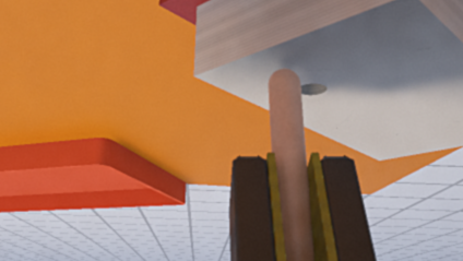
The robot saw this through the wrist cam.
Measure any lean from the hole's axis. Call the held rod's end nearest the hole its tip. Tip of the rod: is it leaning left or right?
Left.
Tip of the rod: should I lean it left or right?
Right.
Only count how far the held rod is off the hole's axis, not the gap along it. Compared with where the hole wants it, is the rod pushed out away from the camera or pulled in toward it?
Pulled in
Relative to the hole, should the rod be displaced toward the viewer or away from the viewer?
Away from the viewer
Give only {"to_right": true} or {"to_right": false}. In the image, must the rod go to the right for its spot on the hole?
{"to_right": true}
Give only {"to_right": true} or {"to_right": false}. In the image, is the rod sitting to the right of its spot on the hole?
{"to_right": false}
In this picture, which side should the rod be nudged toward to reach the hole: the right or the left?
It should be nudged toward the right.
